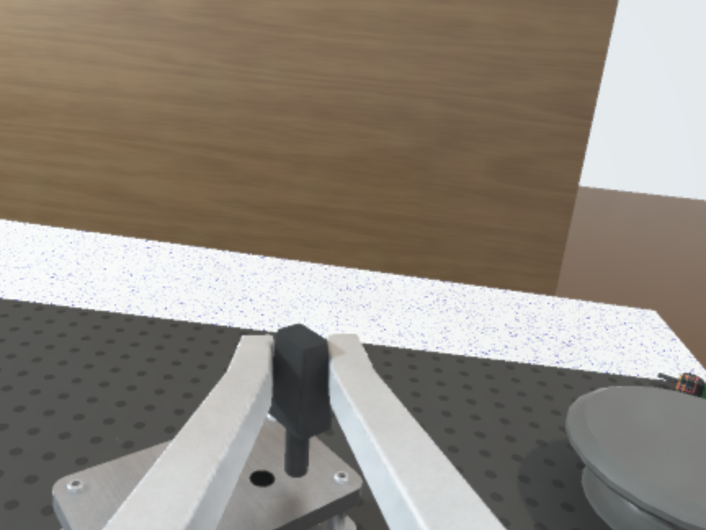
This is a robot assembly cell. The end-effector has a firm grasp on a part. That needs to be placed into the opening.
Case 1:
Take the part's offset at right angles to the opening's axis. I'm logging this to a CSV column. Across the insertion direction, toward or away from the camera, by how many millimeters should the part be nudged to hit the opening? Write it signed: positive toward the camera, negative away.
-3.0

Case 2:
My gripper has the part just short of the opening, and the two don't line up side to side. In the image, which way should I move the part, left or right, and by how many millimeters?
Left, 9.0 mm

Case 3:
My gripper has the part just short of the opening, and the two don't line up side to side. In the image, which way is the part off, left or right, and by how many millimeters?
Right, 9.0 mm

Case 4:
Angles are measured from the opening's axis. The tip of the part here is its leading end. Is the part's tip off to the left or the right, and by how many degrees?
The right, 2.3°

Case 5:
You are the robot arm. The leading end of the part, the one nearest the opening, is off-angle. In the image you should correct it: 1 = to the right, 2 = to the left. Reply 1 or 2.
2

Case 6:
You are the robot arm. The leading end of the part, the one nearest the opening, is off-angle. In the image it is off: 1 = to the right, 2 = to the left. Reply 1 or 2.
1
